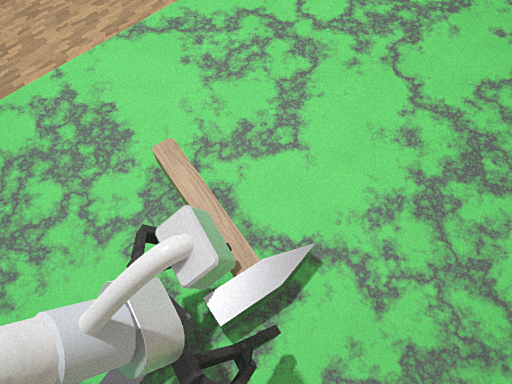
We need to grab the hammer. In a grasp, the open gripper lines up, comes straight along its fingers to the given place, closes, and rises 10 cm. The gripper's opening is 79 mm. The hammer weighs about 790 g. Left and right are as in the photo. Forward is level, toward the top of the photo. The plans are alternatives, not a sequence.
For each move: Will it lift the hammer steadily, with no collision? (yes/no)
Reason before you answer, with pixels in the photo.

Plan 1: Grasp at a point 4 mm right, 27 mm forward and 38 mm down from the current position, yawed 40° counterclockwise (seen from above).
Open fingertips: (218, 260) and (291, 285)
Their height above the table: 8 mm
Way in: a finger hits the wedge at (174, 300).
Answer: no

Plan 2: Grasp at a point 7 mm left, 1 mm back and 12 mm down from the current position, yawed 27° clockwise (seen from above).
Open fingertips: (240, 253) and (244, 337)
Their height above the table: 34 mm
Way in: clear.
The fingers overlap it by 3 mm from their tips.
They meet a corner or a slope.
That's too steep for friction to hold.
Answer: no
